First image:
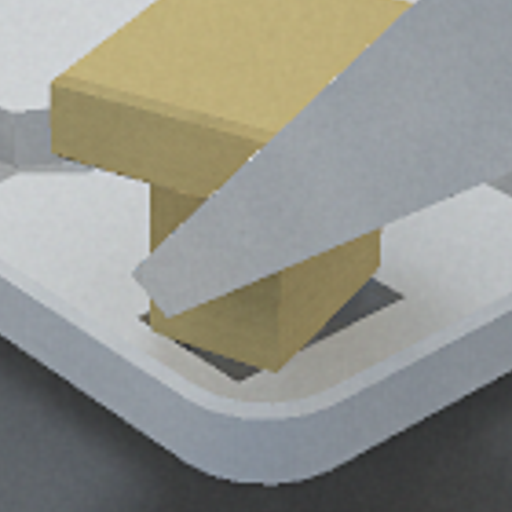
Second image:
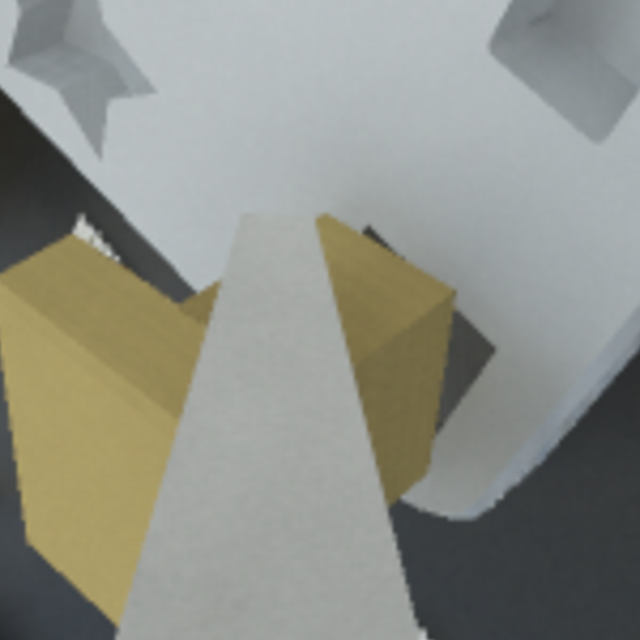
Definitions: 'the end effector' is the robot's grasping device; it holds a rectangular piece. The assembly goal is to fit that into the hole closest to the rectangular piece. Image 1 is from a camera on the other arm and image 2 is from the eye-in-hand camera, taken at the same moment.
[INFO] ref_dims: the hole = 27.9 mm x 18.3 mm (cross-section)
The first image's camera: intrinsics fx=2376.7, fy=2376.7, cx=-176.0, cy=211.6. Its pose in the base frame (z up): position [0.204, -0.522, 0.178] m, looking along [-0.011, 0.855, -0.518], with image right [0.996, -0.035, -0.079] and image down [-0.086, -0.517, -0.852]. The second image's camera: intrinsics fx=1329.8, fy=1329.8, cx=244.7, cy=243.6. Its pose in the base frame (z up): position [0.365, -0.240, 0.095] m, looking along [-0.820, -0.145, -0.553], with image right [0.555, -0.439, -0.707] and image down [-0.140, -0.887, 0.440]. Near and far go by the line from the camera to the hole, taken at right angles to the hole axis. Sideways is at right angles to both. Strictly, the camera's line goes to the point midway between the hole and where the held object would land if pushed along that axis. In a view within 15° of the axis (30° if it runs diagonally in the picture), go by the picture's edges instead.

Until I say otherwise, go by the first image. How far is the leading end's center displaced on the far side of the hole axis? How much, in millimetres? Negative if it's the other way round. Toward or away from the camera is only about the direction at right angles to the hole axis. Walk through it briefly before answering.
The first image: leading end at (266, 299), hole at (271, 307)
The second image: leading end at (378, 346), hole at (387, 358)
Let g be the gap along the axis, d the offset away from the first image's camera, and s the offset to the right in the first image
s ≈ -0.5 mm
In the first image it looks 1.0 mm out along the axis: 0.83 g + 0.56 d = 1.0
In the second image it looks -1.6 mm across the axis (down is positive): -0.86 d + 0.51 s = -1.6
Solving: g = 0.1 mm, d = 1.6 mm
Answer: 1.6

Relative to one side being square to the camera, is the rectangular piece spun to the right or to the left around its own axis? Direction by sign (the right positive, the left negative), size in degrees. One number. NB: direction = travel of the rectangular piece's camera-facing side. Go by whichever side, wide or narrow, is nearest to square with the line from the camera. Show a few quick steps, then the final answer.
Across its leading end, its midline runs from (205, 279) to (329, 319)
Square to the camera, that would run from (196, 297) to (337, 301)
So it's rolled about 28° to the left
Answer: -28

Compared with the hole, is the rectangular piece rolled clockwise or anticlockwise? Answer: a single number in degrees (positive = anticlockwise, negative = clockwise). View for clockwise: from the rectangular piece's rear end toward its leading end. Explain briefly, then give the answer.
Across its leading end, its midline runs from (205, 279) to (329, 319)
Matched to the hole, that would run from (219, 270) to (316, 328)
So it's rolled about 18° anticlockwise
Answer: 18

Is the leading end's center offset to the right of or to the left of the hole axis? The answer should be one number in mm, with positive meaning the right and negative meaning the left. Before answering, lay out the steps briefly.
Leading end at (266, 299), hole at (271, 307)
Gap along the axis ≈ 0.1 mm
Pushed straight in, it lands at (266, 300)
Its miss has a component of 4.5 px to the left
Scale that way ≈ 8.2 px/mm
Offset = 4.5 / 8.2 = 0.5 mm
Answer: -0.5
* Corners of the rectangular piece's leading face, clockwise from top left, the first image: (150, 331), (257, 231), (379, 267), (277, 373)
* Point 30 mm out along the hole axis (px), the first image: (275, 94)
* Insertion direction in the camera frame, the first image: [0.08, 0.85, 0.52]
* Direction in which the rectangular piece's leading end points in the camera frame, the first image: [0.08, 0.85, 0.52]
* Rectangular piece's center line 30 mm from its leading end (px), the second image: (172, 498)
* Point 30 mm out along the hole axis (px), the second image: (182, 512)
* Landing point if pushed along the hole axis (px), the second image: (379, 345)

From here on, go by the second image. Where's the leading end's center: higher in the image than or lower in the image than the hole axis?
Higher

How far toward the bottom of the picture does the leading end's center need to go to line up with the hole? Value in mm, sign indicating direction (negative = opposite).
1.6
